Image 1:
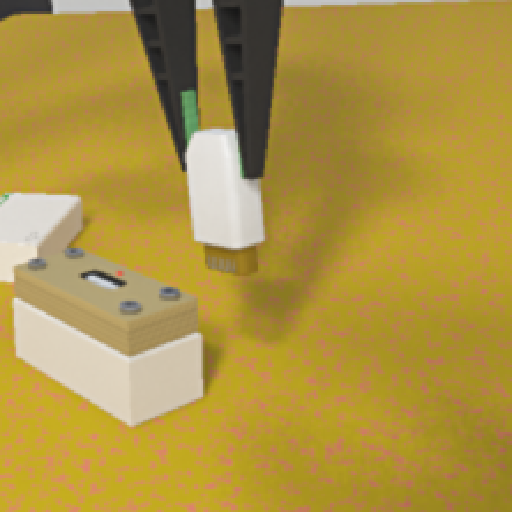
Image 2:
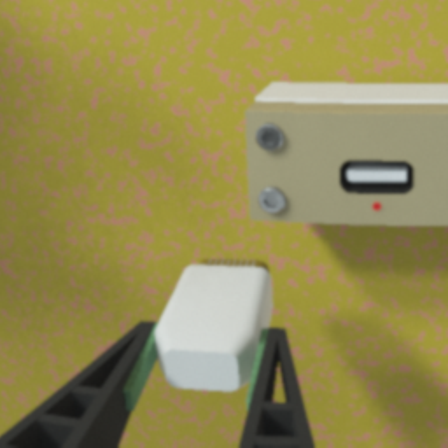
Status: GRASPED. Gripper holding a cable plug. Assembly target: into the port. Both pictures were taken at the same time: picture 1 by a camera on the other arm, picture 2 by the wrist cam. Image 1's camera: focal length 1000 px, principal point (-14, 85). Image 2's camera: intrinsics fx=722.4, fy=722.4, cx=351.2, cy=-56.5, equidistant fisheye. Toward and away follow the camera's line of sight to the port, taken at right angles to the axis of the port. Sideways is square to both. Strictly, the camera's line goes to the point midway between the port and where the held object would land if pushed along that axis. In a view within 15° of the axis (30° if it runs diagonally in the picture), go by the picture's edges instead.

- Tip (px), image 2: (233, 273)
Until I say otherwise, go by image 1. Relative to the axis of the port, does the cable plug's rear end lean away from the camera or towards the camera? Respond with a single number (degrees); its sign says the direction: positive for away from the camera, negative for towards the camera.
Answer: +5
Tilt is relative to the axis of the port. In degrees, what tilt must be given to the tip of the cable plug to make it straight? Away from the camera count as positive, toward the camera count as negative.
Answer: +5°
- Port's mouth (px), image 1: (102, 279)
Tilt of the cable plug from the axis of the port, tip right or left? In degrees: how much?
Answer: Right, 4 degrees
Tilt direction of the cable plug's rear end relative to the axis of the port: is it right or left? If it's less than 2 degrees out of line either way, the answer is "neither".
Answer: Left
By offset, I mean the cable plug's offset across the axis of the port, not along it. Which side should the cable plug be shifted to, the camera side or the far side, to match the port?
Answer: The far side, 8.6 mm.
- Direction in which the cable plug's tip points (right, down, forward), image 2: [-0.01, -0.01, 1.00]
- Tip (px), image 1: (232, 268)
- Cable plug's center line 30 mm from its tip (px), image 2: (210, 342)
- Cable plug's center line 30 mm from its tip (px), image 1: (221, 166)
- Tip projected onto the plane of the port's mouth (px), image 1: (232, 290)
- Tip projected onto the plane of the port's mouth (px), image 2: (241, 261)
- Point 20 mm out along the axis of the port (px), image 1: (99, 216)
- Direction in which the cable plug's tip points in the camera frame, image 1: [0.12, 0.99, 0.08]
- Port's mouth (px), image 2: (376, 177)
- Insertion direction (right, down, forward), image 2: [0.11, 0.00, 0.99]
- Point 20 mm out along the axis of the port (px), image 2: (368, 210)
